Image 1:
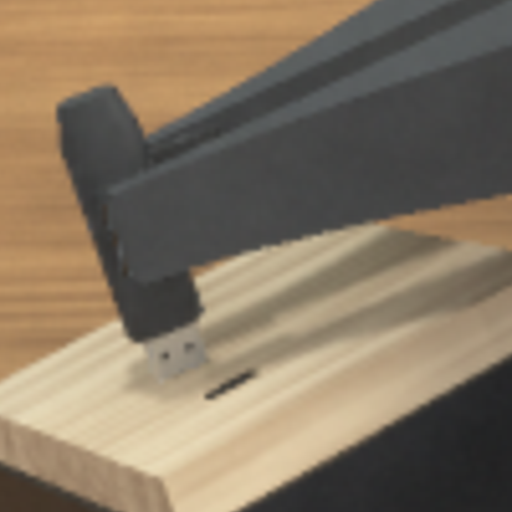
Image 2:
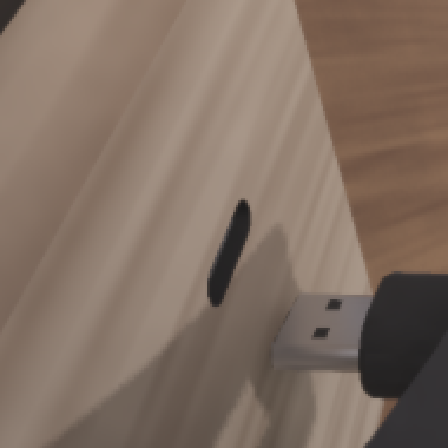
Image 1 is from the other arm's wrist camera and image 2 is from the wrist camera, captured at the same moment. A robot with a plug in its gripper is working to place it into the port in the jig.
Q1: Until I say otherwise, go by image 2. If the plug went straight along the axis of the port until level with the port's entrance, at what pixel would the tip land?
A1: (273,329)

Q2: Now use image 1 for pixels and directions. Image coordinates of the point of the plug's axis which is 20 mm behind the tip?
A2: (137,242)

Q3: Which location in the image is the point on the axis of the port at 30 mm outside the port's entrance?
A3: (163,186)

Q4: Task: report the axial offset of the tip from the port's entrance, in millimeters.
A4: 1.0

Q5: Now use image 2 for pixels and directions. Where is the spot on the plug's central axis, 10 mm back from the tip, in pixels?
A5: (415,334)

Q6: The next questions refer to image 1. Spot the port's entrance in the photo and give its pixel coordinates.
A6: (231,384)

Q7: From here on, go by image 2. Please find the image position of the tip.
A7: (286,330)

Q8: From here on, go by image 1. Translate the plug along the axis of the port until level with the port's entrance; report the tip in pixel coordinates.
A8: (184,376)

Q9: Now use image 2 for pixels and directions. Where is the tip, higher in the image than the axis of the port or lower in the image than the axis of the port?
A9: Lower

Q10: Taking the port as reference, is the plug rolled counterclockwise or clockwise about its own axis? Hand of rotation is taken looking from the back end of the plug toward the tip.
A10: Clockwise

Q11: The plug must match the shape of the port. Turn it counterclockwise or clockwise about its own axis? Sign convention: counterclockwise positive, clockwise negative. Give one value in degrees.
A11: 15.3

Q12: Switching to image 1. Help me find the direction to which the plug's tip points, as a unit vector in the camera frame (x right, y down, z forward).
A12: [0.29, 0.87, 0.39]

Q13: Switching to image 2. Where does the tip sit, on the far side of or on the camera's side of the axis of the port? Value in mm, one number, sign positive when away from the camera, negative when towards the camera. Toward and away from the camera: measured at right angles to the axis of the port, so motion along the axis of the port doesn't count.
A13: 9.5

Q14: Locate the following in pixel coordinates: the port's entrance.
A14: (230,251)

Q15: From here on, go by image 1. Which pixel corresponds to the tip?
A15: (182,370)
